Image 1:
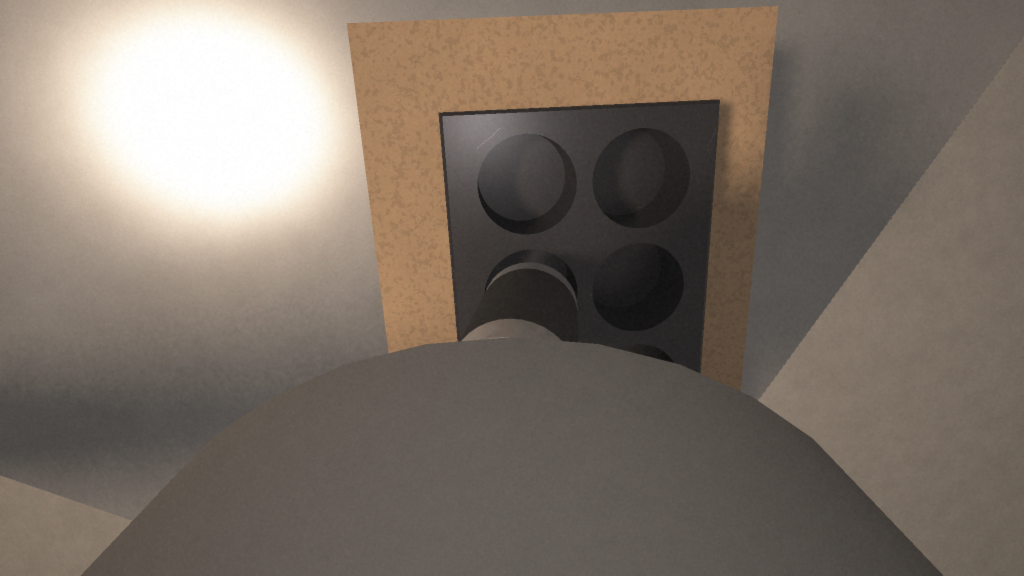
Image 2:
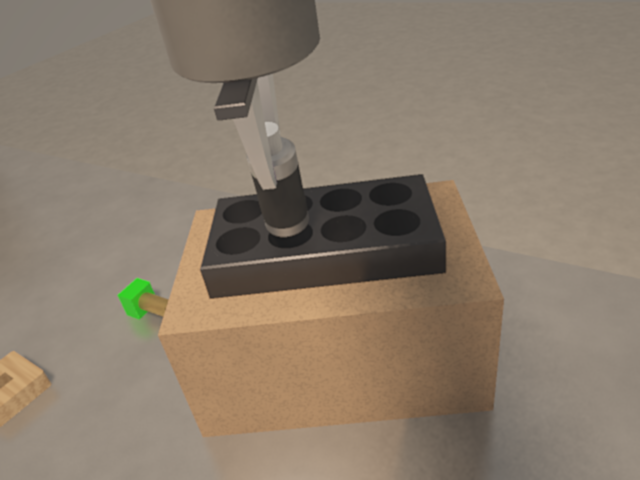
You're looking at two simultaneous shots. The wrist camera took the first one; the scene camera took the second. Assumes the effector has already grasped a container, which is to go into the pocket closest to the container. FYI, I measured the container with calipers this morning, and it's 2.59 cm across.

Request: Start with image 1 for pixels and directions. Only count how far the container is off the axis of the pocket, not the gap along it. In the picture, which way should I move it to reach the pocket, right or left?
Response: right

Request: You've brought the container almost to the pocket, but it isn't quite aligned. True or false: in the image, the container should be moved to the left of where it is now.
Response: False

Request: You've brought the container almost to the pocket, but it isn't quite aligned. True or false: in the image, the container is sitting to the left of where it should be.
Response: True

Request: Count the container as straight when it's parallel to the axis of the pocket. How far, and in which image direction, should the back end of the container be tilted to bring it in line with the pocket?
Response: 10° to the right

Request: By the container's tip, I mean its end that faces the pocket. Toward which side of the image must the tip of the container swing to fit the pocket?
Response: Left
